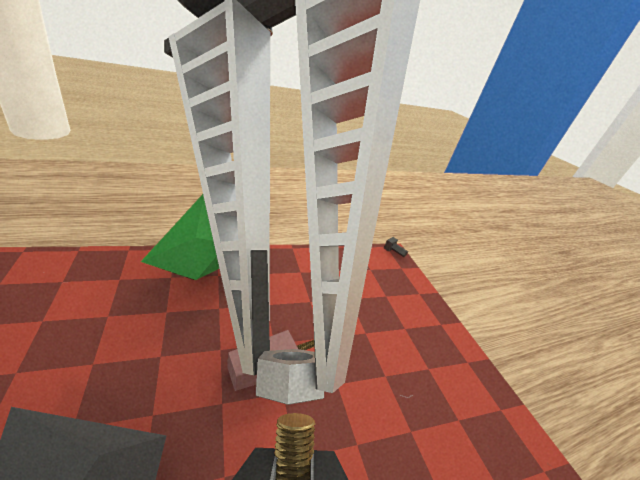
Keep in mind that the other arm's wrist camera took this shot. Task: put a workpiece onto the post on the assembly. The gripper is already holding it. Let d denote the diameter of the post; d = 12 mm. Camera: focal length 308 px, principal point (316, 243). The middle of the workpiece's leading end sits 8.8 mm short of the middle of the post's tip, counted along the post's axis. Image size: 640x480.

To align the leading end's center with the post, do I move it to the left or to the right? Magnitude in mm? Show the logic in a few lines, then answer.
Leading end at (291, 391), post at (296, 419)
Gap along the axis ≈ 8.8 mm
Pushed straight on, it lands at (289, 423)
Its miss has a component of 6.5 px to the left
Scale that way ≈ 3.34 px/mm
Offset = 6.5 / 3.34 = 1.9 mm
So: right, 1.9 mm

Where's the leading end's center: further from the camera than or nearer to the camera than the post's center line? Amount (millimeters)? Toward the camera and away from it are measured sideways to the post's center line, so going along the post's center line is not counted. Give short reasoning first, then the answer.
Leading end at (291, 391), post at (296, 419)
Gap along the axis ≈ 8.8 mm
Pushed straight on, it lands at (289, 423)
Its miss has a component of 3.7 px nearer to the camera
Scale that way ≈ 1.32 px/mm
Offset = 3.7 / 1.32 = 2.8 mm
So: nearer, 2.8 mm

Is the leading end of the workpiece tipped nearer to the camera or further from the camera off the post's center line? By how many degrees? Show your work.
Leading end at (291, 391)
10 mm back along its center line: (292, 356)
If it were straight, that would be at (293, 356)
The difference has a component of 0.2 px nearer to the camera
At about 0.62 px/mm, that's 0.2 / 0.62 = 0.3 mm
Its back end leans asin(0.3 / 10) = 2° that way, so its leading end points further from the camera
So: further, 2°

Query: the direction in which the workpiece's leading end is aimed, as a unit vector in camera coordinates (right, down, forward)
[-0.04, 0.99, -0.14]

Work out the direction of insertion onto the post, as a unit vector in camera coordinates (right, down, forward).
[-0.05, 0.98, -0.17]

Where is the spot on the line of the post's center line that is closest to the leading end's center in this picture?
(297, 388)
